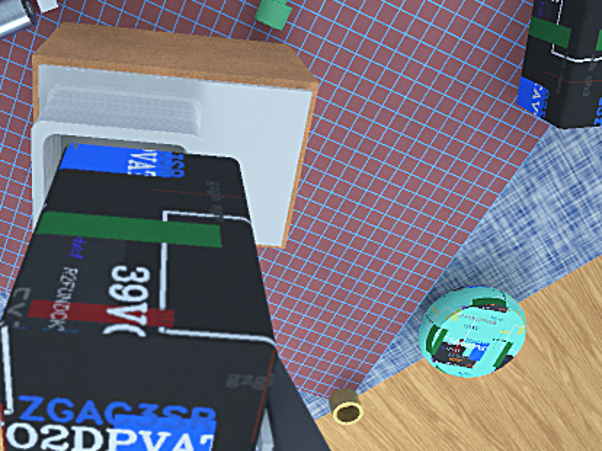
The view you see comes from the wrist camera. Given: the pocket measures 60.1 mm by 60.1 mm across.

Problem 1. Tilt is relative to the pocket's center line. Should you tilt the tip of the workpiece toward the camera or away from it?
away
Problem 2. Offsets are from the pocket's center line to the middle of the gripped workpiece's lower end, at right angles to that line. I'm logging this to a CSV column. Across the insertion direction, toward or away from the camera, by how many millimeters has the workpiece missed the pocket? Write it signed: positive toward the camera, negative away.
21.8
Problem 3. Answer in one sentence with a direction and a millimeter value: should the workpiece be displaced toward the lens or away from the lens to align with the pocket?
It should be displaced 21.8 mm away from the lens.
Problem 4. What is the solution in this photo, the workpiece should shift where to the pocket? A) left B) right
A
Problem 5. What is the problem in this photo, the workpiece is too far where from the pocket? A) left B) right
B
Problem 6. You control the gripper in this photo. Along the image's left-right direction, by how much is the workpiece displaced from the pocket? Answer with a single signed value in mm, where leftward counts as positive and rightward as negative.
-13.5 mm
